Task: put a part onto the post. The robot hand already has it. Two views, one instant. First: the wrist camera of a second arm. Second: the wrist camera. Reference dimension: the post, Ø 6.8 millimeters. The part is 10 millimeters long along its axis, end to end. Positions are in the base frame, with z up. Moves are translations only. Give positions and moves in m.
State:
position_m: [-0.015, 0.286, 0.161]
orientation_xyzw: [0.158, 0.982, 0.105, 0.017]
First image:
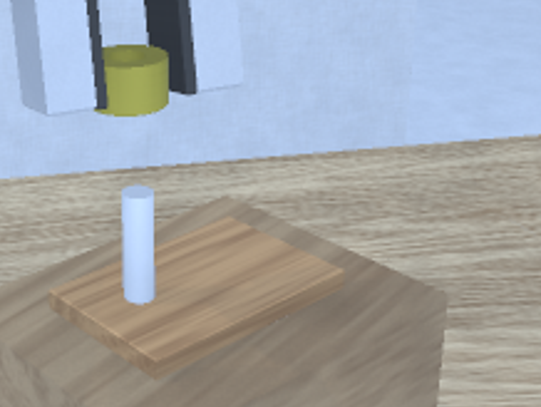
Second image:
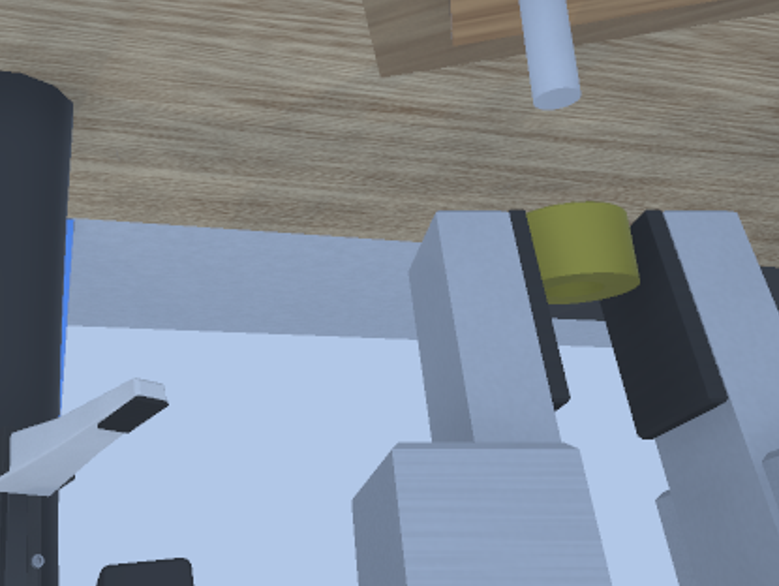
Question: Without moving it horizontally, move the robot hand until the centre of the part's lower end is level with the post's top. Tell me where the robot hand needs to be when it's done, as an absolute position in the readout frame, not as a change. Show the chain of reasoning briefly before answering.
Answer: Now at [-0.015, 0.286, 0.161]
Move by [0.000, 0.000, -0.020]
x: -0.015 + 0.000 = -0.015
y: 0.286 + 0.000 = 0.286
z: 0.161 - 0.020 = 0.141
Answer: [-0.015, 0.286, 0.141]
